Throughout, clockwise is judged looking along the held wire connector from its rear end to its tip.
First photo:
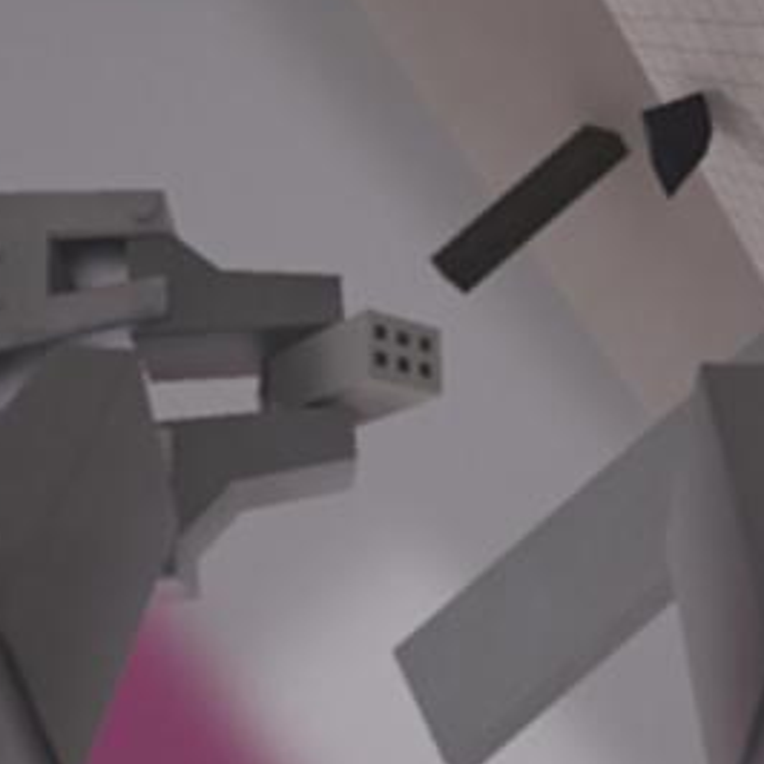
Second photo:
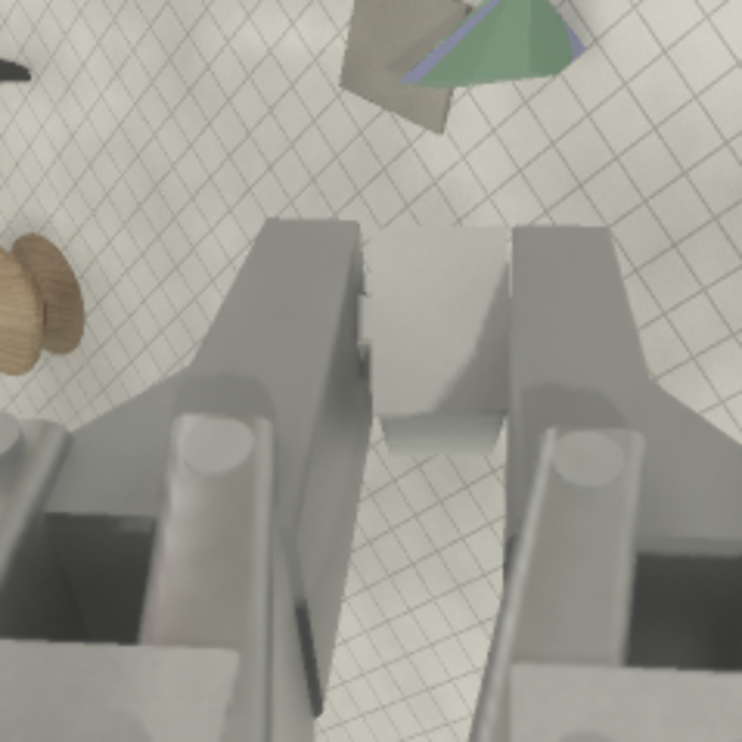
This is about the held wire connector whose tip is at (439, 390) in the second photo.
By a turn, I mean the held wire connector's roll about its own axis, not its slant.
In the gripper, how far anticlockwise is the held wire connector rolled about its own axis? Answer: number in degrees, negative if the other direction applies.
4

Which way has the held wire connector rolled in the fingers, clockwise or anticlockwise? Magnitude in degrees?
4° anticlockwise
